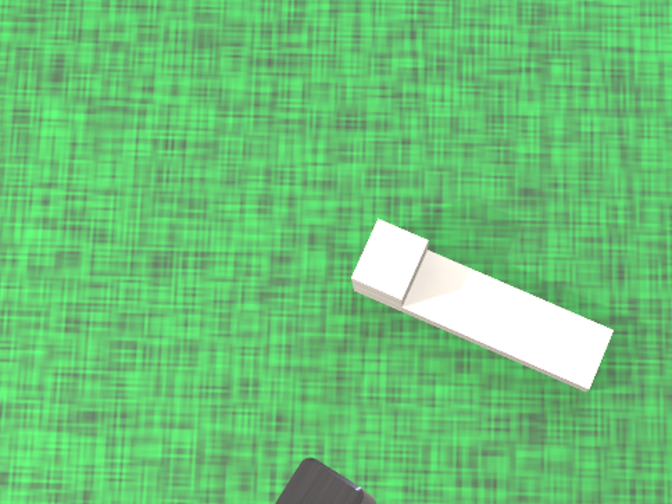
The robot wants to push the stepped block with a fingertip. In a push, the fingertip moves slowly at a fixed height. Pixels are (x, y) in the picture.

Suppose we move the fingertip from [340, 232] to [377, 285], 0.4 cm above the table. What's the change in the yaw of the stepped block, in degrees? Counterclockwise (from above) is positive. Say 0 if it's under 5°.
8
